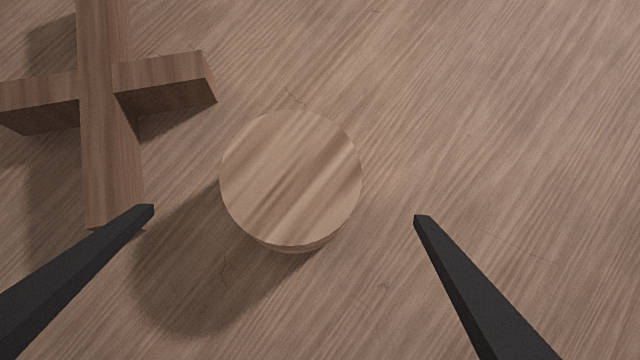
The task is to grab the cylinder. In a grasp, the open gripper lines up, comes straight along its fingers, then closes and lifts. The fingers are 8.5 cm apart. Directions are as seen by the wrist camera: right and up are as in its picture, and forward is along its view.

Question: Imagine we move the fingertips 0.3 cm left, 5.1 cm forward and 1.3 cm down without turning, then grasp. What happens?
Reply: A finger catches its edge, and pushes it aside.
